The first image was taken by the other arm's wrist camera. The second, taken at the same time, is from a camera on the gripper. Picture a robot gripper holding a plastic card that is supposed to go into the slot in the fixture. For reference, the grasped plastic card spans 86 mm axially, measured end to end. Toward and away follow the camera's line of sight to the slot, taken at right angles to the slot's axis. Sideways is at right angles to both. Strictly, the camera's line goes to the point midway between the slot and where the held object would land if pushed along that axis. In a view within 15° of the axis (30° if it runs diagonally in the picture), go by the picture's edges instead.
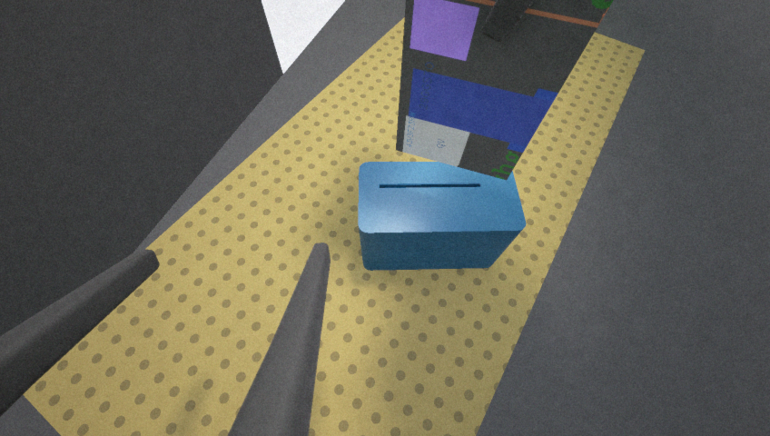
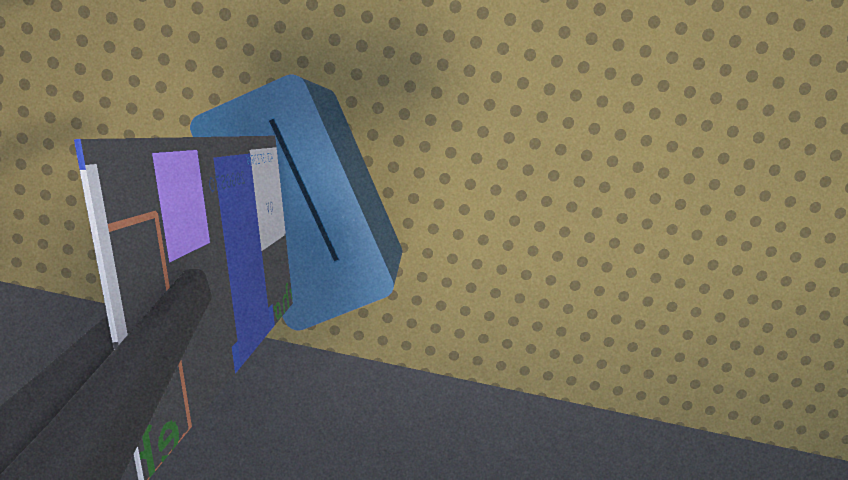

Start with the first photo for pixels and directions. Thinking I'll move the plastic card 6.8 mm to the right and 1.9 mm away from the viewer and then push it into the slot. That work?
Not yet. That move goes the wrong way. Twist the plastic card 20 deg anticlockwise, as seen from its back end. Shift the plastic card 6.8 mm to the left and 1.9 mm away from the viewer. Then guide it straight in.
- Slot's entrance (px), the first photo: (430, 185)
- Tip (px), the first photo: (450, 164)
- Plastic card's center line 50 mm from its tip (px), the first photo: (479, 69)
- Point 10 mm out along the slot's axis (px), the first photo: (432, 174)
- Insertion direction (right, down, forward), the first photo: [-0.03, 0.46, 0.89]
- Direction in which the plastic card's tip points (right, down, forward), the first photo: [-0.03, 0.46, 0.89]
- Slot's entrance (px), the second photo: (304, 192)
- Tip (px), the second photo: (283, 222)
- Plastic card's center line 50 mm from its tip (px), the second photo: (215, 262)
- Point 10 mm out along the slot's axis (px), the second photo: (296, 195)
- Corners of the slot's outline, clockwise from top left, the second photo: (268, 122), (273, 119), (337, 258), (333, 260)
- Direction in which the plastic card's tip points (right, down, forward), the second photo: [0.02, -0.21, 0.98]
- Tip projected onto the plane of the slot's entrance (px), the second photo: (301, 211)
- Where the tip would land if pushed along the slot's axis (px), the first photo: (441, 191)
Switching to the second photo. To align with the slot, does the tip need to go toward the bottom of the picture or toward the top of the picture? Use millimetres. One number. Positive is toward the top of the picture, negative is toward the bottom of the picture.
5.5
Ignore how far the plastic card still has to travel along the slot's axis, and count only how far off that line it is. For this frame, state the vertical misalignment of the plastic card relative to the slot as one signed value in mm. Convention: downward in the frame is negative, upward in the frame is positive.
-5.5 mm
